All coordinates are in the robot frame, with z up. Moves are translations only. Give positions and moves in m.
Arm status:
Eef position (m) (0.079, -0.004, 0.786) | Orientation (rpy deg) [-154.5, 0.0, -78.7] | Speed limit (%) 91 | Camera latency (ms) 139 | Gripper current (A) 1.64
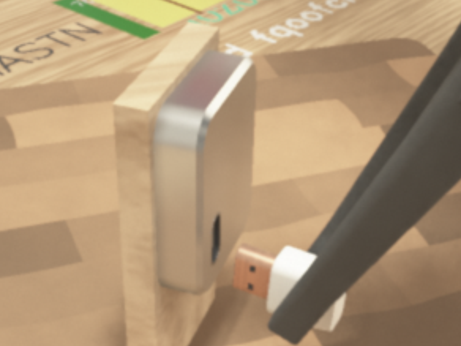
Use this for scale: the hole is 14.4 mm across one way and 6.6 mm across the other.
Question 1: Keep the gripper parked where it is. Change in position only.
(0.000, 0.000, 0.000)
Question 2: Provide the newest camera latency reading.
139 ms
